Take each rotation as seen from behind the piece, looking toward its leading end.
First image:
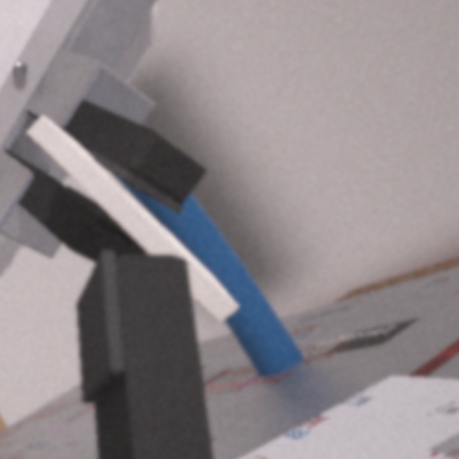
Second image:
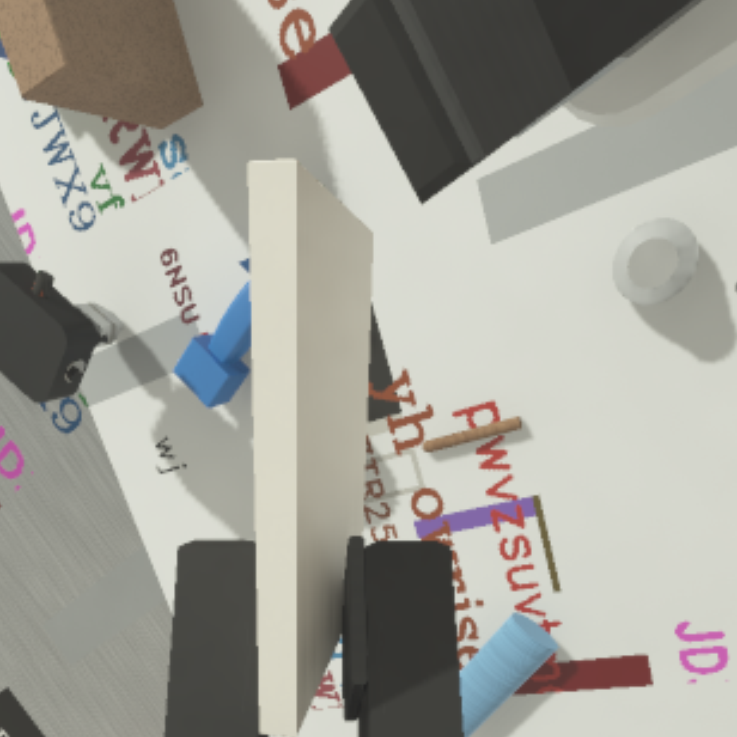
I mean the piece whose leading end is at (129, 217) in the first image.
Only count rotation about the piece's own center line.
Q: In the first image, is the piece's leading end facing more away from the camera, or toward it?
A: Toward
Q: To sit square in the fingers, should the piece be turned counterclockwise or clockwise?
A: Clockwise
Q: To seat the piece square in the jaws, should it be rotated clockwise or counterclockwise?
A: Clockwise
